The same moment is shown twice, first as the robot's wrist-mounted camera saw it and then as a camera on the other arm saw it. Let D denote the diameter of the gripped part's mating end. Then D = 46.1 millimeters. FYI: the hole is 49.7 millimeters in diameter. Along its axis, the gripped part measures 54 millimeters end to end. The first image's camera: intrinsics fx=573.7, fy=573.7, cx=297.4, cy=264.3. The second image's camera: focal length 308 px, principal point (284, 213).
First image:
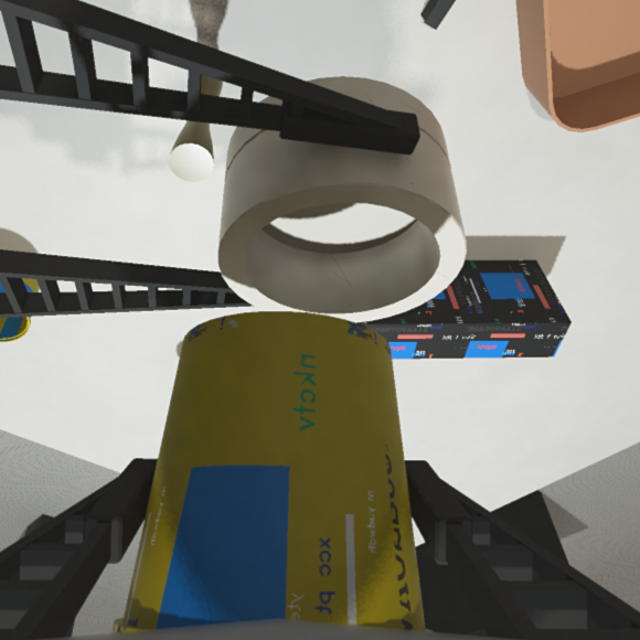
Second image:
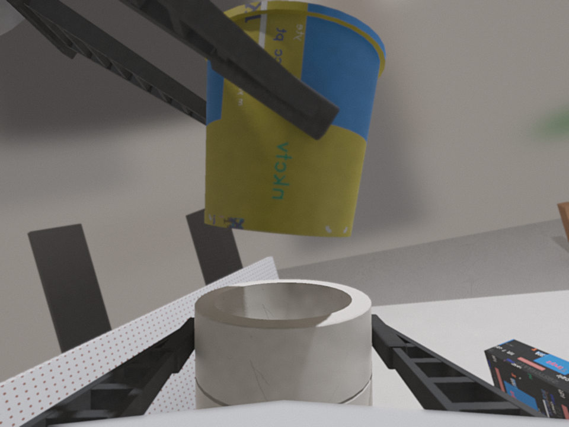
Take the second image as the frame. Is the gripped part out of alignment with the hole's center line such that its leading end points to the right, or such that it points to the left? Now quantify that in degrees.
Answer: 6.1° left

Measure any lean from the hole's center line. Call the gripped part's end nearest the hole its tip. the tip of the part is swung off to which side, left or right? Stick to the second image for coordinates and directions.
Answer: left

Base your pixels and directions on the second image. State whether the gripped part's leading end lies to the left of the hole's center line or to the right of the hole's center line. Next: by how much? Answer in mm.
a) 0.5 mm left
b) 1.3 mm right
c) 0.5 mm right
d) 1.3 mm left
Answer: d

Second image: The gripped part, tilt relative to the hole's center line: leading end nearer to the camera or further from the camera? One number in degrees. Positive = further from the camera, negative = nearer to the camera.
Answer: 1.0

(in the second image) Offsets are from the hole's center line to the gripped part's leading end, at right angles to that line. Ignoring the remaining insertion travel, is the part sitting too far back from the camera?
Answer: No.

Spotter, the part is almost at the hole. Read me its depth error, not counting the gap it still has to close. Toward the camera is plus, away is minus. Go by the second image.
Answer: +13.8 mm
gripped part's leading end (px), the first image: (286, 352)
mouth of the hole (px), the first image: (340, 266)
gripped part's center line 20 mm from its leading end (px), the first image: (282, 444)
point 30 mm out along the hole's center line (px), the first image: (346, 377)
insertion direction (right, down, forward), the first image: [0.00, -0.83, 0.56]
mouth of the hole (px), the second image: (282, 296)
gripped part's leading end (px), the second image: (277, 228)
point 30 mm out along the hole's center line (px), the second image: (281, 214)
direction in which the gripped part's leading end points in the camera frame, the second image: [-0.09, 1.00, 0.01]
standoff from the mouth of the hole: 25.6 mm
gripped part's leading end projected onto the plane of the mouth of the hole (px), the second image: (279, 308)
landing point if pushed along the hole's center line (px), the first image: (287, 258)

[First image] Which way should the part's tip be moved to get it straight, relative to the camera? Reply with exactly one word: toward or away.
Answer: away

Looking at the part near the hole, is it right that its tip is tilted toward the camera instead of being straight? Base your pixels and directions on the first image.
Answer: Yes
